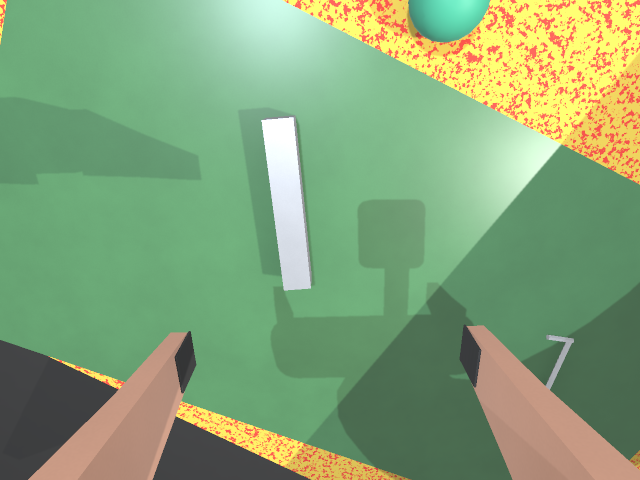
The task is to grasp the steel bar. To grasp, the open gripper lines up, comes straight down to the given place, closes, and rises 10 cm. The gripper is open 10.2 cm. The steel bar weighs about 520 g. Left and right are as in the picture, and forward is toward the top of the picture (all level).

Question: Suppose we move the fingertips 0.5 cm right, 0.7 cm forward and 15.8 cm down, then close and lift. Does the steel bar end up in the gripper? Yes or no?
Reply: Yes

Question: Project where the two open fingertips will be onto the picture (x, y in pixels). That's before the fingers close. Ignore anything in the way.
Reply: [262, 211] and [398, 207]

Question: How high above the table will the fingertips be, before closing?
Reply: 1.6 cm

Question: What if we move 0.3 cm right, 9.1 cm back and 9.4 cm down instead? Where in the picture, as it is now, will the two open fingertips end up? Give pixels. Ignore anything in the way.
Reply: [254, 375] and [403, 371]

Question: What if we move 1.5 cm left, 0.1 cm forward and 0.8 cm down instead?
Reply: [162, 334] and [418, 328]

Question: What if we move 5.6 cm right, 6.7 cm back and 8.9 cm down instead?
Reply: [331, 350] and [488, 347]

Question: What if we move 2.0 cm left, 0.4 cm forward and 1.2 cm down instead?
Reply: [153, 322] and [403, 316]

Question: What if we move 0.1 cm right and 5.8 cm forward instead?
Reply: [177, 200] and [488, 191]

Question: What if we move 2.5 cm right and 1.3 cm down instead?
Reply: [264, 328] and [512, 322]

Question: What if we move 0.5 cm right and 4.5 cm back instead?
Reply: [217, 436] and [459, 431]
